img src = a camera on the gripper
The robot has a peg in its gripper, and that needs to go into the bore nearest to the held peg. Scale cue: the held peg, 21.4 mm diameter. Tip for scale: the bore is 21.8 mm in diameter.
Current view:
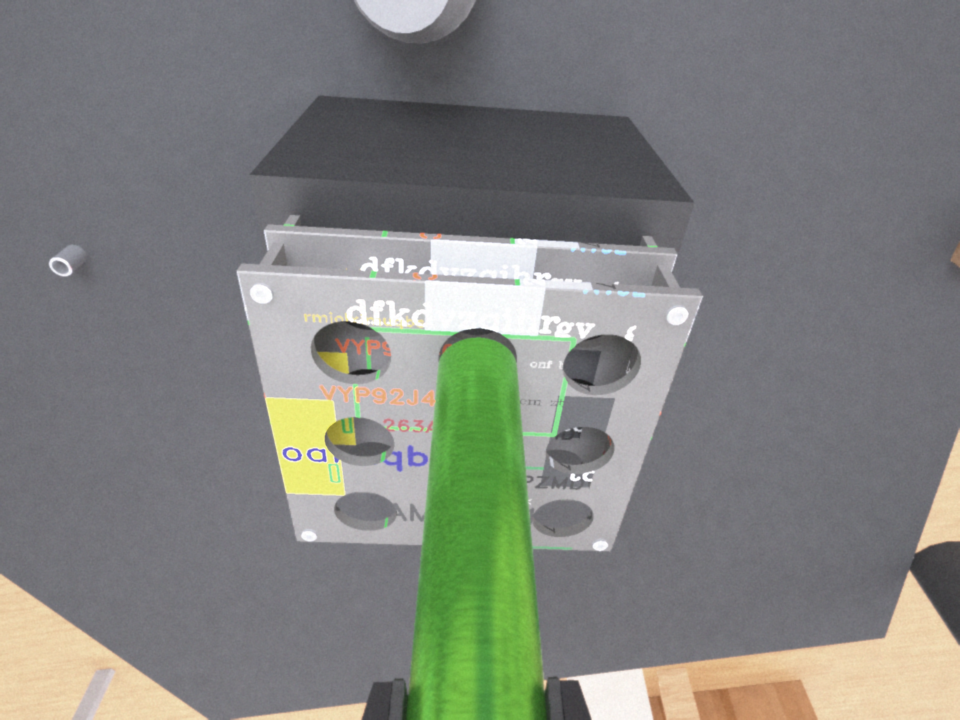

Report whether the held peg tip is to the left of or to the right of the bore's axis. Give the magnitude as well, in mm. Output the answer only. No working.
0 mm

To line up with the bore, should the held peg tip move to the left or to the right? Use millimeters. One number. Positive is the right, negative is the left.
0

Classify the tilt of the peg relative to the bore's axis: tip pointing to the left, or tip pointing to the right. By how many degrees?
0°

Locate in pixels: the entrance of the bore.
(477, 360)

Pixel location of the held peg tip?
(477, 365)

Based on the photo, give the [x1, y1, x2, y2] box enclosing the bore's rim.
[438, 327, 517, 389]

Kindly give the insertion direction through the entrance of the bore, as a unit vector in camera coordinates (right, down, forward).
[-0.01, -0.62, 0.79]

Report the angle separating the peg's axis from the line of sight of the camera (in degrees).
39°

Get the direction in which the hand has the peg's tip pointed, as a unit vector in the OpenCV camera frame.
[0.00, -0.62, 0.79]

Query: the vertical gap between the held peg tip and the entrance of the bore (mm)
2 mm

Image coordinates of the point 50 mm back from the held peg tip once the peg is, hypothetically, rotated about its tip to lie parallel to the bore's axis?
(478, 518)

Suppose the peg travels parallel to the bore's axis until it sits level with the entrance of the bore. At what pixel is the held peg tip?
(477, 360)
